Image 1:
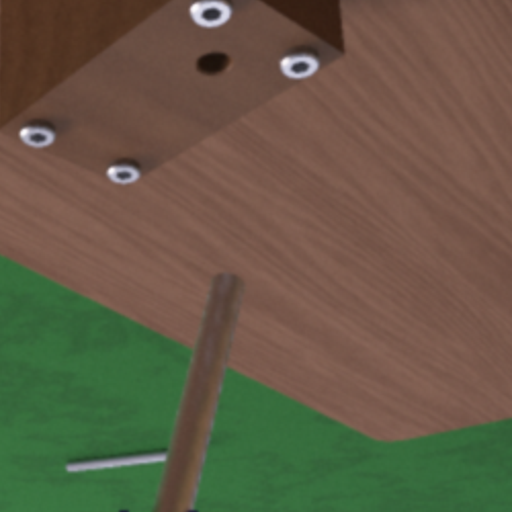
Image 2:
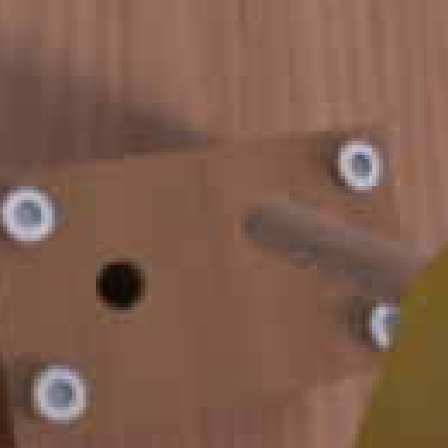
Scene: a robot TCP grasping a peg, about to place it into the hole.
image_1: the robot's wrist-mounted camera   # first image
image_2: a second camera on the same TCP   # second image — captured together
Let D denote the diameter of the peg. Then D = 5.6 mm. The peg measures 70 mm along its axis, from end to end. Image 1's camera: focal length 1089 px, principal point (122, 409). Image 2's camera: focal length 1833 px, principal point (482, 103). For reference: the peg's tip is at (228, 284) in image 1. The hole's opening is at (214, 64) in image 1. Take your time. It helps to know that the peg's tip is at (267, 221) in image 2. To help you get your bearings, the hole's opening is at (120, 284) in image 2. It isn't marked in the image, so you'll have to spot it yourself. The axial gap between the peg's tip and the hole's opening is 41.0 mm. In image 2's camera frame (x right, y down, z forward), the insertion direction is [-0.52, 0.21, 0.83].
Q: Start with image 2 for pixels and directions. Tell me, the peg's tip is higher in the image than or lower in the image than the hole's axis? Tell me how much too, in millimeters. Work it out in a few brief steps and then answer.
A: Tip at (267, 221), hole at (120, 284)
Gap along the axis ≈ 41.0 mm
Pushed straight in, it lands at (124, 273)
Its miss has a component of 9.4 px up in the image
Scale that way ≈ 8.17 px/mm
Offset = 9.4 / 8.17 = 1.2 mm
Answer: 1.2 mm higher

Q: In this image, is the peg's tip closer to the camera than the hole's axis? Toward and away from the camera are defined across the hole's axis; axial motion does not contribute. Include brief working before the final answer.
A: Image 2: tip at (267, 221), hole at (120, 284)
Image 1: tip at (228, 284), hole at (214, 64)
Let g be the gap along the axis, d the offset away from image 2's camera, and s the offset downward in image 2
s ≈ -1.1 mm
In image 2 it looks 16.2 mm out along the axis: 0.37 g + 0.93 d + 0.01 s = 16.2
In image 1 it looks 34.1 mm out along the axis: 0.81 g + 0.46 d - 0.36 s = 34.1
Solving: g = 41.0 mm, d = 1.1 mm
Answer: No

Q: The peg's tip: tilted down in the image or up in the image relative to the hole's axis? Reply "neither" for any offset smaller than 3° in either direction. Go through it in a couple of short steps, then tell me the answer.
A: Tip at (267, 221)
20 mm back along its center line: (363, 263)
If it were straight, that would be at (357, 189)
The difference has a component of 72.2 px down in the image
At about 10.52 px/mm, that's 72.2 / 10.52 = 6.9 mm
Its tail end leans asin(6.9 / 20) = 20° that way, so its tip points up in the image
Answer: Up

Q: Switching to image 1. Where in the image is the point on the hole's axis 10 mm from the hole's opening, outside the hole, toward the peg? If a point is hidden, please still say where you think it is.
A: (217, 114)

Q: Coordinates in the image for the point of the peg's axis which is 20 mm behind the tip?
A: (203, 383)

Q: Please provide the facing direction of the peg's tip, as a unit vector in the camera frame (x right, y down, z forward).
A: [0.24, -0.82, 0.52]

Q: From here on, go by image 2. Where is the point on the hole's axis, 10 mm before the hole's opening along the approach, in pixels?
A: (151, 273)

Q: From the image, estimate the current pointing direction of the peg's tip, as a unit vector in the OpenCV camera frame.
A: [-0.55, -0.15, 0.82]

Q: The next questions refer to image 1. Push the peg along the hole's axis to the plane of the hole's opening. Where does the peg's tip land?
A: (216, 69)

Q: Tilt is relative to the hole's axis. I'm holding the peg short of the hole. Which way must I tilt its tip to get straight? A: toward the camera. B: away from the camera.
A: A

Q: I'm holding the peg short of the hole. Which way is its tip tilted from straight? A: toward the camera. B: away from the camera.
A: B
